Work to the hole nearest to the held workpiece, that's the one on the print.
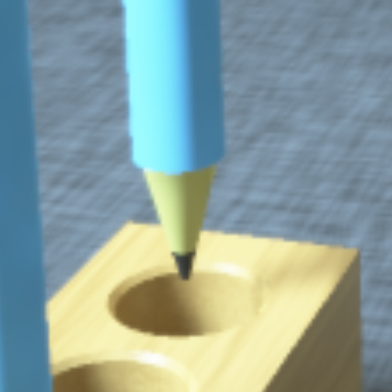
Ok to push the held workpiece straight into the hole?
Yes. It's lined up and straight, so slide it straight in.
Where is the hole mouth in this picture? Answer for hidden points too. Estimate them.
(189, 297)
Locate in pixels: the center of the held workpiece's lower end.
(185, 277)
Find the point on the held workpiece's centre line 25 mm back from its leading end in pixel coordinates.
(174, 48)
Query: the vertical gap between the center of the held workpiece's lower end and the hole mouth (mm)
2.8 mm
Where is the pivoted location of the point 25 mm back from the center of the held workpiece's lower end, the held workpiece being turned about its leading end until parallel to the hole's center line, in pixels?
(175, 48)
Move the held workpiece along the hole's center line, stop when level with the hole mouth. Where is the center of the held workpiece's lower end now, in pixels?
(186, 302)
